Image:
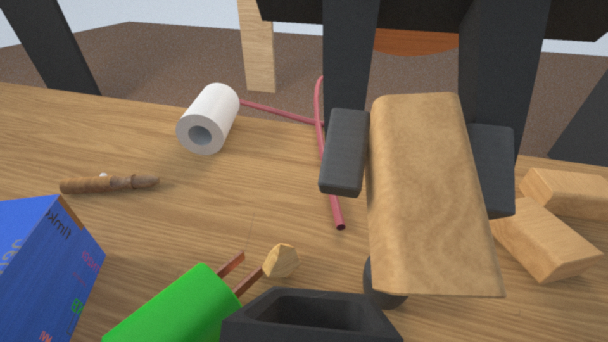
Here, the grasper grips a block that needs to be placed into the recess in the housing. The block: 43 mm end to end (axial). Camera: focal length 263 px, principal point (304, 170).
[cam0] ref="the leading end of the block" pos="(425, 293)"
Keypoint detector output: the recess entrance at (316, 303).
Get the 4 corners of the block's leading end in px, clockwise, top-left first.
(372, 289), (445, 291), (512, 299), (395, 295)
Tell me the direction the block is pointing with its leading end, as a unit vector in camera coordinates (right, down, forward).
[-0.02, 0.93, -0.38]
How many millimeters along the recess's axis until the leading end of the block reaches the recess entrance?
3.7 mm
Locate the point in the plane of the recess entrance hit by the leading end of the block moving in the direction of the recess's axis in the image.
(426, 311)
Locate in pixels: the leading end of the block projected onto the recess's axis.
(317, 285)
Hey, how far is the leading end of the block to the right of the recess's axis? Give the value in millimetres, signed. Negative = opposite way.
23.5
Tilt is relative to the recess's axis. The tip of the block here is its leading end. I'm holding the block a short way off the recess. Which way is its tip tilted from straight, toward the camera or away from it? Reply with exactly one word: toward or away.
toward
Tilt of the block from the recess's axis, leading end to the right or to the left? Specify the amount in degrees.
Right, 4 degrees
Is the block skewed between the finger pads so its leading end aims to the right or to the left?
Right
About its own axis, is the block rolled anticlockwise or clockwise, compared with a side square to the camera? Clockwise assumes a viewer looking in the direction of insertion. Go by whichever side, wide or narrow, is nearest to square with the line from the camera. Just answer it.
Anticlockwise
